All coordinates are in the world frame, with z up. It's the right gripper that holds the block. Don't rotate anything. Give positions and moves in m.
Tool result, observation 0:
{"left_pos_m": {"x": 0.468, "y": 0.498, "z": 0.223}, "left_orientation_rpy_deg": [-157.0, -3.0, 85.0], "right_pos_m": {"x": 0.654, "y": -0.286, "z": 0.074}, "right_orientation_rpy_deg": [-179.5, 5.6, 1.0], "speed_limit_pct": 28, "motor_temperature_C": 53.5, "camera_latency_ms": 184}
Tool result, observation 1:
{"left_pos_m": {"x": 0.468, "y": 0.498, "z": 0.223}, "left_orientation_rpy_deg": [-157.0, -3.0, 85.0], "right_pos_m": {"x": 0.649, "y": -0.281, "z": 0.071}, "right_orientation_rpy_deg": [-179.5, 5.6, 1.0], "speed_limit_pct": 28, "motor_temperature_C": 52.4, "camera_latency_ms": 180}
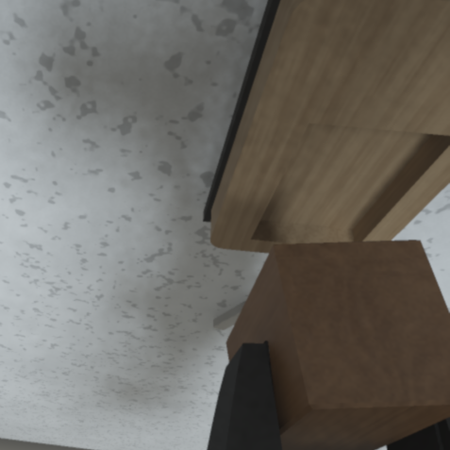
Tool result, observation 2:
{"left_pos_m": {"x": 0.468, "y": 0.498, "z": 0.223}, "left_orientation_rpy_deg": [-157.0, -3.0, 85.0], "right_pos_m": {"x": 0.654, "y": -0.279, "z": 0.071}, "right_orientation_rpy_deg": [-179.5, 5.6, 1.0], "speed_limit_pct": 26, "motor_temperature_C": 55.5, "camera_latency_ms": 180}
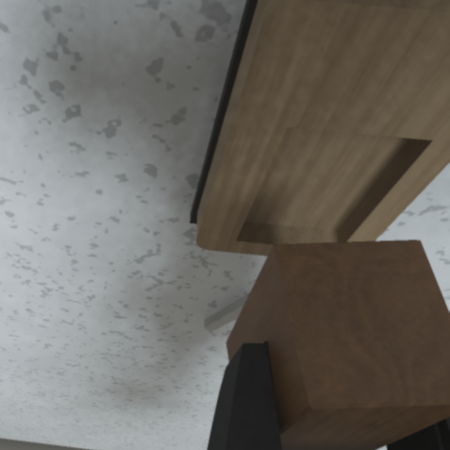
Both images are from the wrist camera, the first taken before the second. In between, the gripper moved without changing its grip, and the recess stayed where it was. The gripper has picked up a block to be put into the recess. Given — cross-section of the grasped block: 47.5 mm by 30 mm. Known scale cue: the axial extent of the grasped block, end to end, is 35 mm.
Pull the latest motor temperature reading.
55.5 C
